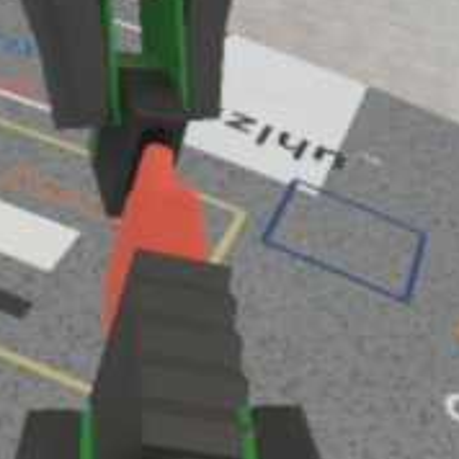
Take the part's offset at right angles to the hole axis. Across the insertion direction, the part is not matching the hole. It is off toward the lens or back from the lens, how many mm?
Toward the lens, 6.1 mm.
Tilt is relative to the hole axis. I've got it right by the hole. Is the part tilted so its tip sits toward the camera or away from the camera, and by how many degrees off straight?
Tip away from the camera, 5.0°
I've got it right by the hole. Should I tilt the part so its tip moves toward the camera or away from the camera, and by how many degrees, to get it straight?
Tip toward the camera, 5.0°
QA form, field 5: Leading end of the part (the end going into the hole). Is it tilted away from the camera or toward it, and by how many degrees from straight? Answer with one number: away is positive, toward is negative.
5.0°
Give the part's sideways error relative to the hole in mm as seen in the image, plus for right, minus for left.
-0.9 mm
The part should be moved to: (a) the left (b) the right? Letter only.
b
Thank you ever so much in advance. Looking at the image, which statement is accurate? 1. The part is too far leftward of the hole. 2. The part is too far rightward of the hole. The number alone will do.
1
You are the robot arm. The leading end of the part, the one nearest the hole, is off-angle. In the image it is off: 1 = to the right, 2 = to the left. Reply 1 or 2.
1
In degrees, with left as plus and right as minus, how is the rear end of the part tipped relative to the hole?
+8.2°
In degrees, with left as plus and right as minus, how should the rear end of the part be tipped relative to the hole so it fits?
-8.2°
